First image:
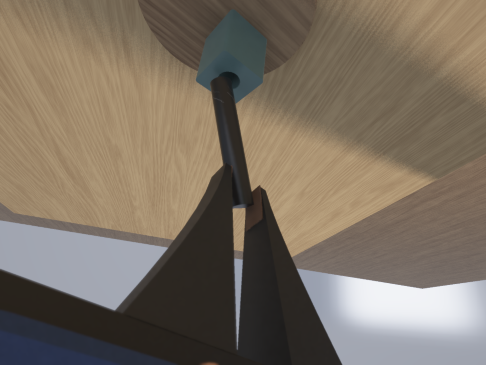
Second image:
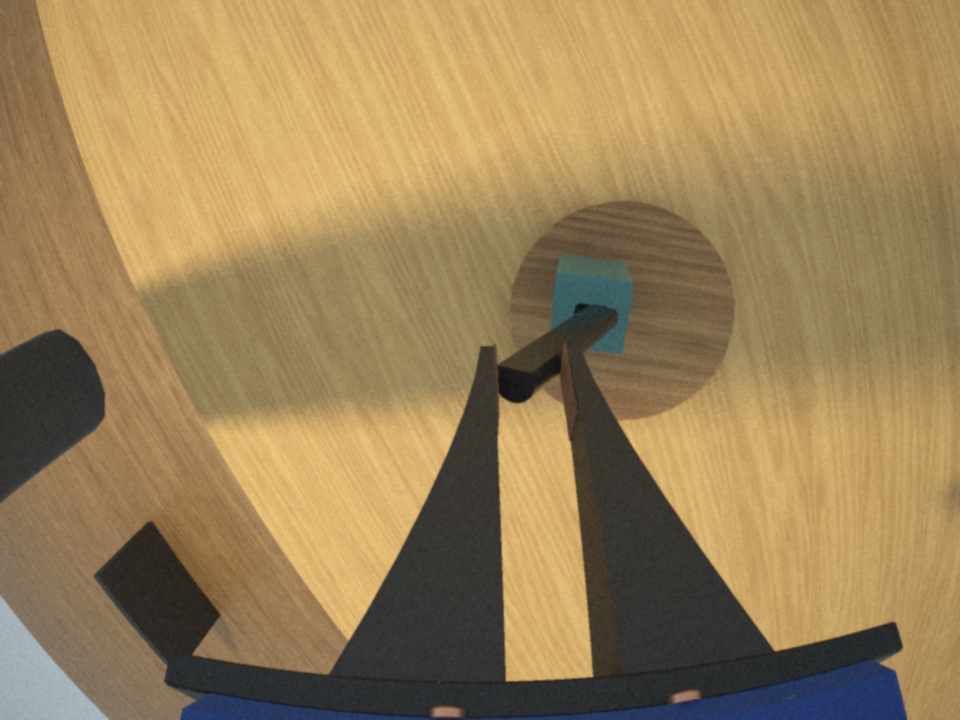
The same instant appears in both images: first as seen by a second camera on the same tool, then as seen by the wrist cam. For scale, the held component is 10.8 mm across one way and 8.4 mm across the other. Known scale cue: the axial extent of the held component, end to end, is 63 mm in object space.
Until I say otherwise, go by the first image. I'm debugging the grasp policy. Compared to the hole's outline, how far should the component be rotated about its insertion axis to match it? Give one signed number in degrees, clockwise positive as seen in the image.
3.5°
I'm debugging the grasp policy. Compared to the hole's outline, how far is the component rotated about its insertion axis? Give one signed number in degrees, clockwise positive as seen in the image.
-3.5°
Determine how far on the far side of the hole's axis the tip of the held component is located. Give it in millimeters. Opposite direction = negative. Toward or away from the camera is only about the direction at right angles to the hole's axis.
-1
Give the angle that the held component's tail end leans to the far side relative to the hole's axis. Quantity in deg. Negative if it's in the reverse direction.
+10.1
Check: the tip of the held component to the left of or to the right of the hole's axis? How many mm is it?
Left, 4 mm
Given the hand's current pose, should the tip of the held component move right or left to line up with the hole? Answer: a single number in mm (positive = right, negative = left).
+4
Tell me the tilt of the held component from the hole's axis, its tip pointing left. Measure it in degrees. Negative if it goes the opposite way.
+17.6
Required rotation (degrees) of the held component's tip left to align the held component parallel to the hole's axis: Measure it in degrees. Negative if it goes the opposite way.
-17.6
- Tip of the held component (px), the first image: [220, 83]
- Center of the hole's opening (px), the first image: [228, 80]
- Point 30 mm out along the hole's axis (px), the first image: [220, 127]
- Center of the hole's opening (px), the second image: [590, 314]
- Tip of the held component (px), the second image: [602, 315]
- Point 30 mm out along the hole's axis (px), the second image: [591, 345]
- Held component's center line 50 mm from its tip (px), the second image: [537, 363]
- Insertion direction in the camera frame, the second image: [0.19, -0.38, 0.90]
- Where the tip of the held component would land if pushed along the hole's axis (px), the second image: [601, 312]
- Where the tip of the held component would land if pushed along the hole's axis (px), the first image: [221, 77]
